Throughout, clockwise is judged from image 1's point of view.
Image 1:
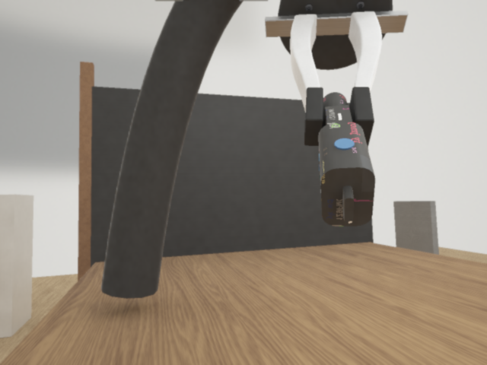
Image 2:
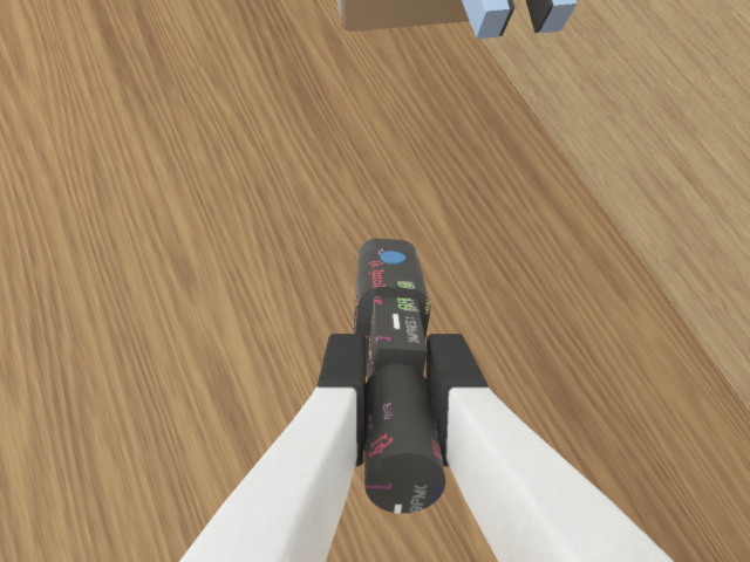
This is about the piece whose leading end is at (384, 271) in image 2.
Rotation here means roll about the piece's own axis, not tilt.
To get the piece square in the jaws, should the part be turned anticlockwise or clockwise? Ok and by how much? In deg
Clockwise, 5°
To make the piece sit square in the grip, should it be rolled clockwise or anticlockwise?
Clockwise
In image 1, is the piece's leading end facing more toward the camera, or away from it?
Toward
